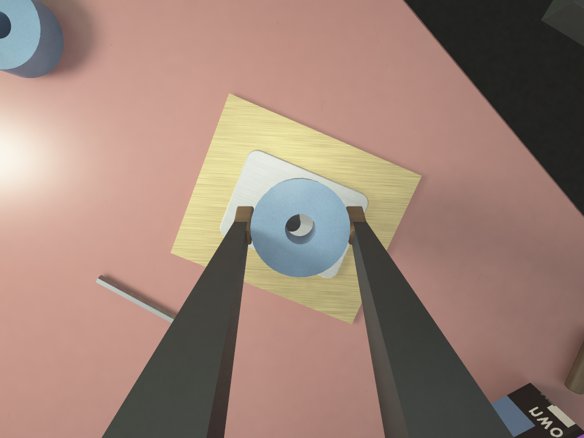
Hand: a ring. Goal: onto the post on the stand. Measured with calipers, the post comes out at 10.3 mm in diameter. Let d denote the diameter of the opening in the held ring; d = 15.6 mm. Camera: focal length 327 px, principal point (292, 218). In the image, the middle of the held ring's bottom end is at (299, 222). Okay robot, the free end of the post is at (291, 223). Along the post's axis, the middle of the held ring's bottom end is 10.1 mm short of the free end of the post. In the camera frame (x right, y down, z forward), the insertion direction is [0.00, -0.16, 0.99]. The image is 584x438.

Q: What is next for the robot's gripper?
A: Shift the ring 4.3 mm left and 2.1 mm down in the image. Then push it straight on.
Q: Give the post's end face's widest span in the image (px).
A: 17
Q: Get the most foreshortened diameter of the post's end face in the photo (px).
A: 17
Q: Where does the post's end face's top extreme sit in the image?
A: (291, 214)
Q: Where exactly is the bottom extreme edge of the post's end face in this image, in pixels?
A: (291, 231)
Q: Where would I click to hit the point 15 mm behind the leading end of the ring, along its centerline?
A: (300, 227)
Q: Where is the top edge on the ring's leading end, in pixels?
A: (299, 177)
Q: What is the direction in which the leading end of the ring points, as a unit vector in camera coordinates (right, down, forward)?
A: [0.00, -0.16, 0.99]
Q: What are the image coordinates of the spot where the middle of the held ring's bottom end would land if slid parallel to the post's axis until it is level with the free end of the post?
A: (299, 219)
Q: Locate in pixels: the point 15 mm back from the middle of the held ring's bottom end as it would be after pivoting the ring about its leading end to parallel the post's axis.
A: (300, 227)
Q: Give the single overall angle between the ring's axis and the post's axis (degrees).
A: 0
